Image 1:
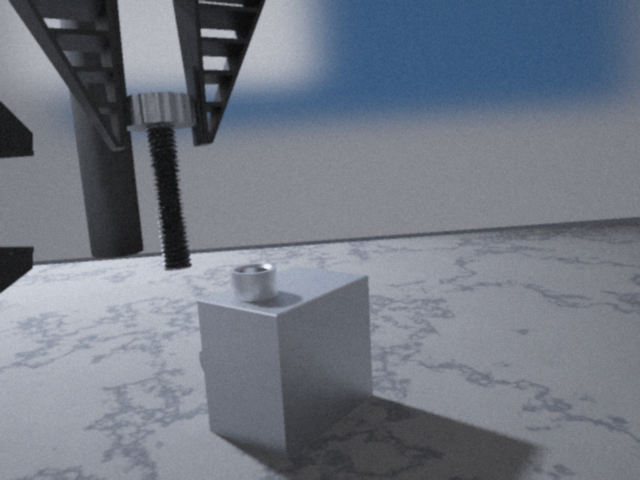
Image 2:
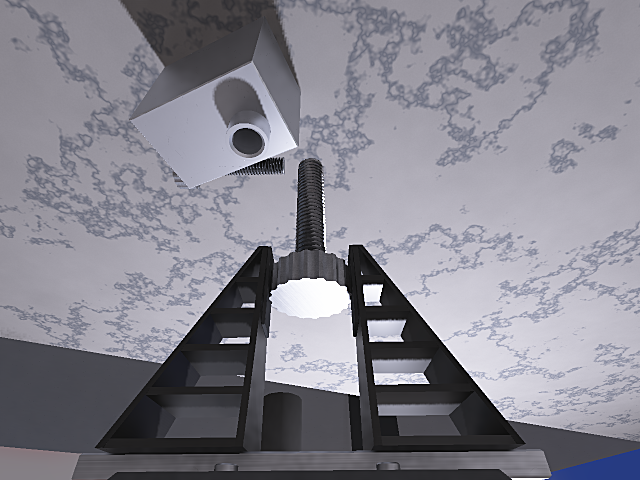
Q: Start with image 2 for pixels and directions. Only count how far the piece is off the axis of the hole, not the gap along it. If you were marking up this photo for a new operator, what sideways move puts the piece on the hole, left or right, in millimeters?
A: Left, 29.8 mm

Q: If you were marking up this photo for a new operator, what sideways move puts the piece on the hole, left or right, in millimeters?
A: Left, 29.8 mm

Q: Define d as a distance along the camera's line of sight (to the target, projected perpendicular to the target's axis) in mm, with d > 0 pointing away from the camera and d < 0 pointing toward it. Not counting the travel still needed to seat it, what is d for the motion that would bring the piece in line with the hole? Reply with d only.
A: -6.9

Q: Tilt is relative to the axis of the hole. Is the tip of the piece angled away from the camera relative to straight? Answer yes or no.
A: no
